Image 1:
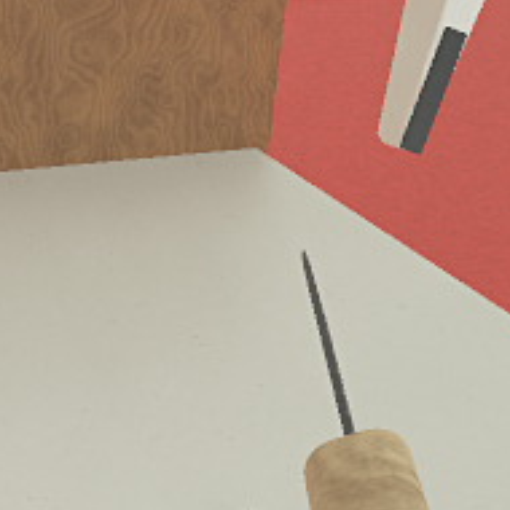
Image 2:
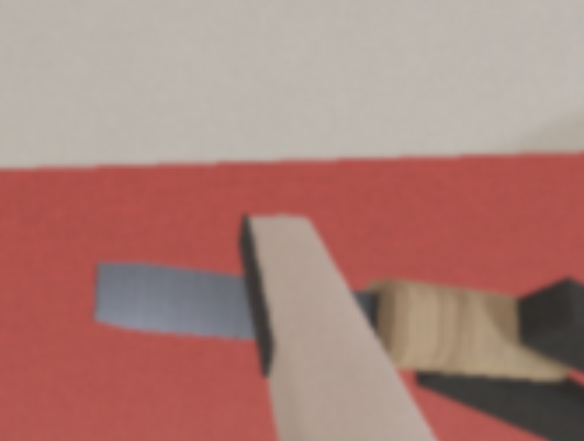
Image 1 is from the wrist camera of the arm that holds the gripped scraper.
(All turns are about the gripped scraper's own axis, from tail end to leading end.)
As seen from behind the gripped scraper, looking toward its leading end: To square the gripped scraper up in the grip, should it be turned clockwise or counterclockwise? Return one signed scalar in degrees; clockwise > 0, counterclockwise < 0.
19
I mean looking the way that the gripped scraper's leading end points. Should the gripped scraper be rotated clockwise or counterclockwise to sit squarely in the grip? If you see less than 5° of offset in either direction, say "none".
clockwise
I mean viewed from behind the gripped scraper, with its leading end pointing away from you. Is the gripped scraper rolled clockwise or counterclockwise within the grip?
counterclockwise
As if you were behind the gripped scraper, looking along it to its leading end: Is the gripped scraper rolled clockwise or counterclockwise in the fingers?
counterclockwise
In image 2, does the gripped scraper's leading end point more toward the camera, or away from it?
toward
